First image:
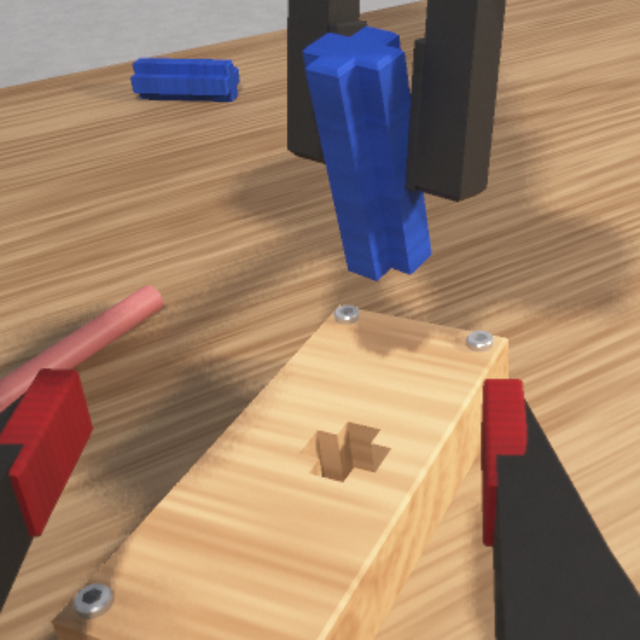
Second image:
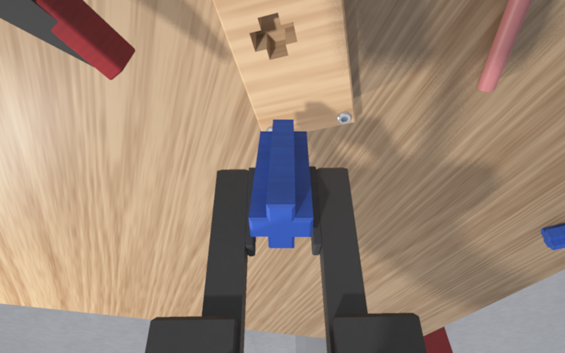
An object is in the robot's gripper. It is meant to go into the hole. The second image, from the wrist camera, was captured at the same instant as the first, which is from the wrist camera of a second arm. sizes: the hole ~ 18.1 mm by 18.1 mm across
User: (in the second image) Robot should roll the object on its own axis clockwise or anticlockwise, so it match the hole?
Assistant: anticlockwise
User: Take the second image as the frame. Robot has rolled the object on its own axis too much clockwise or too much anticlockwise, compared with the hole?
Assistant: clockwise
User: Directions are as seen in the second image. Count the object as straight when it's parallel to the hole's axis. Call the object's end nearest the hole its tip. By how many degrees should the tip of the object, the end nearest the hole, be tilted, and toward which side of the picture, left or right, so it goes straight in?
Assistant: 2° to the left
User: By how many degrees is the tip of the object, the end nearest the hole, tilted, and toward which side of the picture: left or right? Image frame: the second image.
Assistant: 2° to the right
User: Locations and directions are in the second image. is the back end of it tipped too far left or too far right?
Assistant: left
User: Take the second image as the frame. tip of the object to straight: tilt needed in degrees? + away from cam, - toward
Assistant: -9°
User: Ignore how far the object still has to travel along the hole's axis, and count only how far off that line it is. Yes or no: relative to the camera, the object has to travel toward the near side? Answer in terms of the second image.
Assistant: Yes
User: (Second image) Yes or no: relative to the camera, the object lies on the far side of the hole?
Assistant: Yes
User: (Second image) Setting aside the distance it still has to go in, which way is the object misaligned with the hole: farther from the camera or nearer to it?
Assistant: Farther
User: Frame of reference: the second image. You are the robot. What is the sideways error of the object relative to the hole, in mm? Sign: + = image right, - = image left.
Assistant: +3.2 mm
